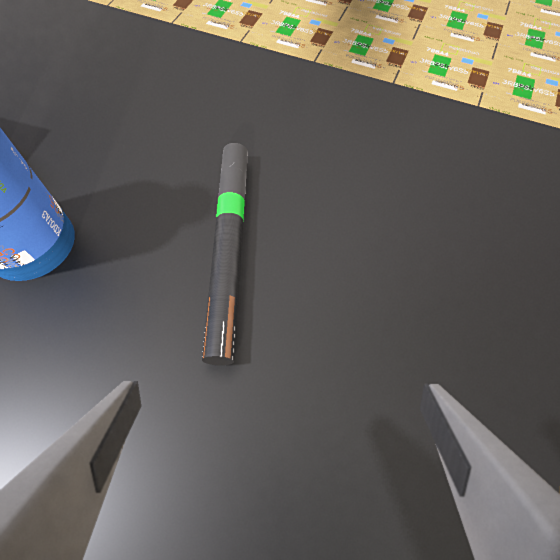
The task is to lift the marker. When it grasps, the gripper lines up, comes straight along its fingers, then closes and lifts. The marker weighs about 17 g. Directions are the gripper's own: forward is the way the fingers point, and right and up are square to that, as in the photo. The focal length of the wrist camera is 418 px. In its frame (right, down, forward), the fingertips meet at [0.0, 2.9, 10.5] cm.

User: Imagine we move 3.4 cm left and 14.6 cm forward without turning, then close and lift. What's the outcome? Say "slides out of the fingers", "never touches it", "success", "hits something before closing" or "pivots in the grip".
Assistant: success

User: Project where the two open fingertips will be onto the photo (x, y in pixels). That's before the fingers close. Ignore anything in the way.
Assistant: [160, 232] and [284, 233]
